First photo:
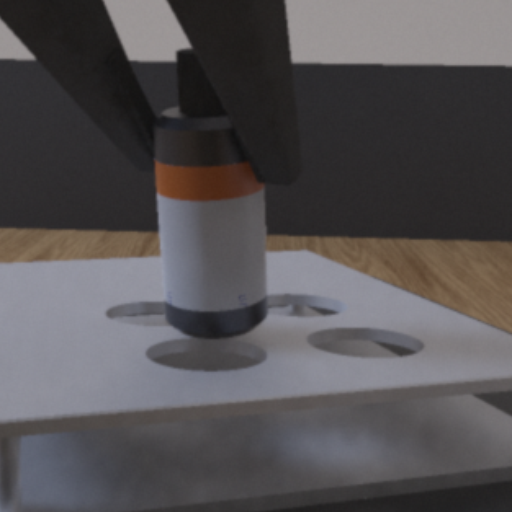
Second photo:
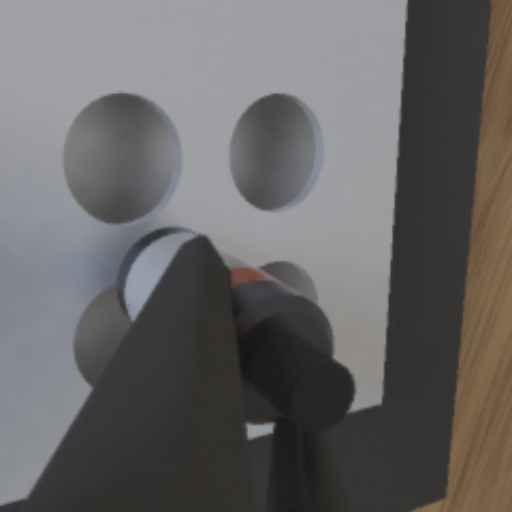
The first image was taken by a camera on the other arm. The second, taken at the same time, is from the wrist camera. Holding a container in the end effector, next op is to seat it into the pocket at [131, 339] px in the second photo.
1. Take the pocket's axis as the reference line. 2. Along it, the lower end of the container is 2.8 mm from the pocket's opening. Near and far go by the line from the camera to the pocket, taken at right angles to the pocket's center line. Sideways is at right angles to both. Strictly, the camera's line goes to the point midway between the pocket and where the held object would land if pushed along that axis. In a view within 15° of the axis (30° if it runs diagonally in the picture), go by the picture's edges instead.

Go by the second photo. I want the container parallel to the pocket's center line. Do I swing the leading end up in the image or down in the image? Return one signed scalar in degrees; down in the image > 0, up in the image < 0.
8
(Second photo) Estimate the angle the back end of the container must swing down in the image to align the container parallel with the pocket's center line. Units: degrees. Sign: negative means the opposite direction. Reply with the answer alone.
-8
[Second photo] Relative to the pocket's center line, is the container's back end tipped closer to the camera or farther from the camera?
Closer
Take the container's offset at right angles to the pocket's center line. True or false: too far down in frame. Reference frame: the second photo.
False
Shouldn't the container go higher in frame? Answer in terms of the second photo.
No
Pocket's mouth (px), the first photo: (206, 353)
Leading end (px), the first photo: (216, 323)
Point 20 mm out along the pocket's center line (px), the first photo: (208, 254)
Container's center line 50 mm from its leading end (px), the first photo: (205, 87)
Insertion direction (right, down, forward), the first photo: [-0.01, 0.98, 0.18]
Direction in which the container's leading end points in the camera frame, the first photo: [0.06, 0.95, 0.29]
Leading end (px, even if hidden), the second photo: (166, 278)
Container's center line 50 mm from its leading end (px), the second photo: (296, 378)
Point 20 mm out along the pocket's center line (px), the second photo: (181, 367)
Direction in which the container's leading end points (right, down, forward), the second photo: [-0.47, -0.36, 0.81]
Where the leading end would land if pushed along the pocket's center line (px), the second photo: (159, 275)
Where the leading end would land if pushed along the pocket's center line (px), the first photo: (216, 335)
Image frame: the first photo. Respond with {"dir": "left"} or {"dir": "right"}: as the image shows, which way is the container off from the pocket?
{"dir": "right"}
